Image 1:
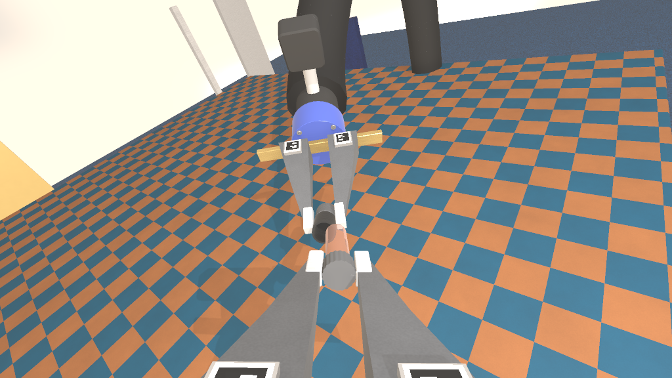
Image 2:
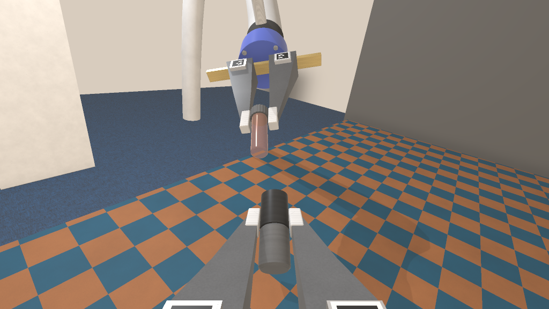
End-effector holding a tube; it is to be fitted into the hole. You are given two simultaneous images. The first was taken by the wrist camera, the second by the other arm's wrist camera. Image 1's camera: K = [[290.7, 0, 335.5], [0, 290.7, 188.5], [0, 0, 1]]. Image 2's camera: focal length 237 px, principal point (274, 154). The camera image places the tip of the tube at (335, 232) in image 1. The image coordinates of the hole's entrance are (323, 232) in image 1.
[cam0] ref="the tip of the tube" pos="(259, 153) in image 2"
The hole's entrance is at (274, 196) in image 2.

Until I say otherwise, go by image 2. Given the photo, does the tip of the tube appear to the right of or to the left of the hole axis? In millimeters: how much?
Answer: 12 mm left
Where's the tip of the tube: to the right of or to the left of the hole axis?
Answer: left
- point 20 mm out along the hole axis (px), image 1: (322, 244)
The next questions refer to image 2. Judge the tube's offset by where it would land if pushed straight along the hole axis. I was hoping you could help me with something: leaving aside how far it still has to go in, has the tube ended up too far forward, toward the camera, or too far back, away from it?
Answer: forward
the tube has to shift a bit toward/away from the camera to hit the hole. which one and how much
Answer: away, 11 mm
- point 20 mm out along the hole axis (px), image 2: (274, 173)
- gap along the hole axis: 30 mm
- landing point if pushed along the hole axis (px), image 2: (257, 187)
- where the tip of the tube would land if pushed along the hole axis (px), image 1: (336, 216)
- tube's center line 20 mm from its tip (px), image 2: (259, 134)
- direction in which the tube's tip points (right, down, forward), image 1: [-0.03, -0.26, 0.96]
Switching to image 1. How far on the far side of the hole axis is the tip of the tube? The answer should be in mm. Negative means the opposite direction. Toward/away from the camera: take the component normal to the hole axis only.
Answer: -13
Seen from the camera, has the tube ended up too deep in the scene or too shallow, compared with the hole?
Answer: Too shallow
